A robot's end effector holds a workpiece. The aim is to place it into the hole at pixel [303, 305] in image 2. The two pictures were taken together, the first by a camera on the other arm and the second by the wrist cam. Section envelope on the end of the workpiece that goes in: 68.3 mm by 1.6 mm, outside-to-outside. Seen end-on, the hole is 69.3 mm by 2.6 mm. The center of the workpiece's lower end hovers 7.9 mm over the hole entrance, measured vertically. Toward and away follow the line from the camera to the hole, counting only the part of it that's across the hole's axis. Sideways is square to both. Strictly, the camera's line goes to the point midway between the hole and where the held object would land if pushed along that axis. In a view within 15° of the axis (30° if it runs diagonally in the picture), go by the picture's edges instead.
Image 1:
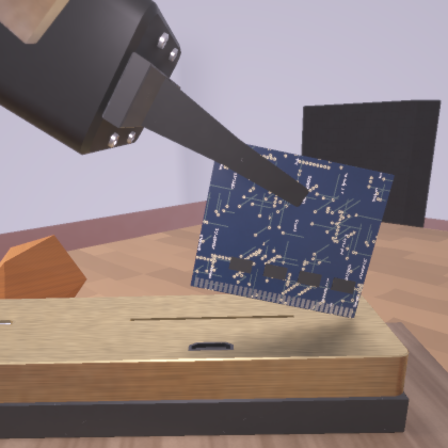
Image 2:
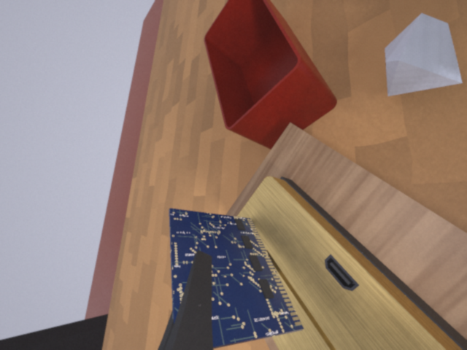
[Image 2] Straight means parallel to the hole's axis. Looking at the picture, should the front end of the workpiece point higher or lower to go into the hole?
higher
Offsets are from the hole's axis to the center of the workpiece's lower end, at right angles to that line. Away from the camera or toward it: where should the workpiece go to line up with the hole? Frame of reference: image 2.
Toward it
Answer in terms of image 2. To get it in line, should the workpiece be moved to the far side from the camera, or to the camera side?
To the camera side, 5.0 mm.
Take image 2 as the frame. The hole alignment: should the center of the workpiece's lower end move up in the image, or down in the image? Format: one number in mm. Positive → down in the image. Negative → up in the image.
24.8
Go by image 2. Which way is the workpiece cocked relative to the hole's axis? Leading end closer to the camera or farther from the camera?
closer
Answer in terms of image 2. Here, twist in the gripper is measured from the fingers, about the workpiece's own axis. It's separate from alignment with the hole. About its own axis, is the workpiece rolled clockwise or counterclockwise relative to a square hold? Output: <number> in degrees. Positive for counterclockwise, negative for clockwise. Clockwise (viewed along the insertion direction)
-1
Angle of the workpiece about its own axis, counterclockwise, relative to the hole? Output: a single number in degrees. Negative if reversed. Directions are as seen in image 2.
-1
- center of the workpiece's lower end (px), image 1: [272, 302]
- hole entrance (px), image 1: [211, 318]
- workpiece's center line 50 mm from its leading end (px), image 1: [301, 177]
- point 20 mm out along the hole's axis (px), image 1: [210, 272]
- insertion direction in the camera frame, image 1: [0.03, 0.93, 0.38]
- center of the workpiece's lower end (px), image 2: [270, 261]
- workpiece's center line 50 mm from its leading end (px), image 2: [187, 260]
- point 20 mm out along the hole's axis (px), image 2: [282, 316]
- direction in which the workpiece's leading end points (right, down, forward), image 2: [0.87, 0.20, 0.45]
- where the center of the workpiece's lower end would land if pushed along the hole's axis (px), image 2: [278, 260]
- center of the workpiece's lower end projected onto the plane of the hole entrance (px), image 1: [271, 320]
